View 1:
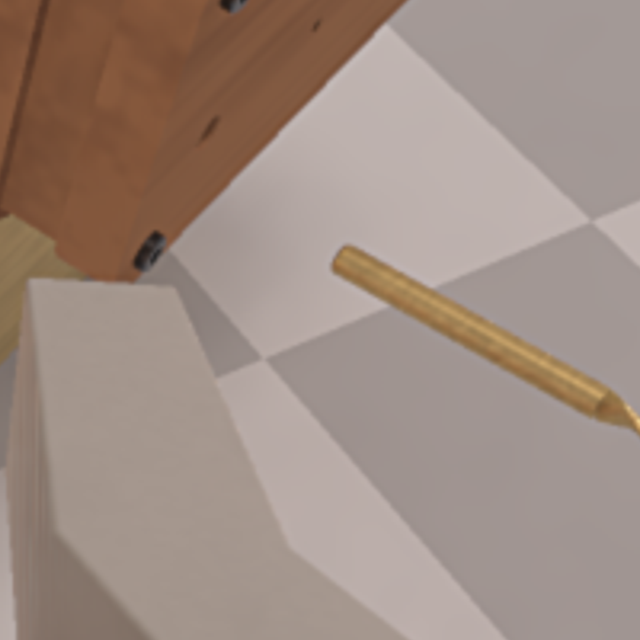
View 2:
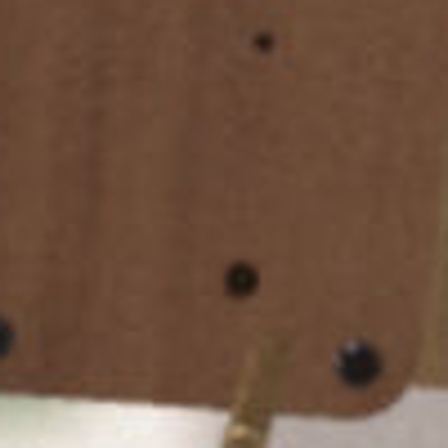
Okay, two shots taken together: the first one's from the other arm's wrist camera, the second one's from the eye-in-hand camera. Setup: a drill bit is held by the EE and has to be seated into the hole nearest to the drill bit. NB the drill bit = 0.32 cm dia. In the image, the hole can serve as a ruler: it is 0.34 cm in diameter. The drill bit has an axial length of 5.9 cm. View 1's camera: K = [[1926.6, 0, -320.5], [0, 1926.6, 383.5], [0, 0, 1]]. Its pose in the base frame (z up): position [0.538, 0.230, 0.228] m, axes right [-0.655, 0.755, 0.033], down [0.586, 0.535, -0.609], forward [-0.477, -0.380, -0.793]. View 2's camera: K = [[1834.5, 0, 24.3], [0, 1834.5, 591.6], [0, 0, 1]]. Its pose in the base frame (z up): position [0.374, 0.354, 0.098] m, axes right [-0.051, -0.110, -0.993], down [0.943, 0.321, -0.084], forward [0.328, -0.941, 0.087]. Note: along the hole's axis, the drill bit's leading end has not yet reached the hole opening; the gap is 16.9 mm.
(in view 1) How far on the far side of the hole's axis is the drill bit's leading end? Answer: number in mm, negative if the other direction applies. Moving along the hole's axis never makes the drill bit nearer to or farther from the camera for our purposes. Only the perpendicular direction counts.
0.0
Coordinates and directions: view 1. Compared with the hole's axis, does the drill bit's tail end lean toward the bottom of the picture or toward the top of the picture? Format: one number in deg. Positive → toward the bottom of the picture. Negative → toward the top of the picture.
-1
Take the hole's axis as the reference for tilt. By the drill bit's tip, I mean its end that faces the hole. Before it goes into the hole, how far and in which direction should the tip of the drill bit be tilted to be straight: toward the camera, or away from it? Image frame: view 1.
7° toward the camera
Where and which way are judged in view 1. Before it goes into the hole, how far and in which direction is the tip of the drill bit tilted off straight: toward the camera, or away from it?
7° away from the camera
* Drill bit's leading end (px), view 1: x=339, y=257
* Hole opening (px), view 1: x=208, y=133
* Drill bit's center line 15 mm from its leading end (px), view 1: x=483, y=337
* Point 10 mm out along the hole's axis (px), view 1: x=299, y=184
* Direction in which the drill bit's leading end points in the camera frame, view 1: [-0.70, -0.52, 0.49]
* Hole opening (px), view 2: x=242, y=282
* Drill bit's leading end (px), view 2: x=273, y=351
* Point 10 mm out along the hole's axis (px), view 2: x=242, y=300
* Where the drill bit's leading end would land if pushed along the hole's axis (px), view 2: x=270, y=314
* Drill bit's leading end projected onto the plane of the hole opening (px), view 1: x=186, y=168
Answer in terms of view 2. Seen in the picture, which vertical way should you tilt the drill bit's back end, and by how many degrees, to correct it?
Up, 4°
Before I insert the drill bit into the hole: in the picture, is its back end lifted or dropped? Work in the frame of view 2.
Dropped
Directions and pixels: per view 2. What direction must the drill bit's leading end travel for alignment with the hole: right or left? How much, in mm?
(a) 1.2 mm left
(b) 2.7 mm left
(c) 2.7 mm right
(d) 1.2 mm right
b
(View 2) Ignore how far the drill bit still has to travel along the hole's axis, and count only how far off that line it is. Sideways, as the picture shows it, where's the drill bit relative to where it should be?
Too far right
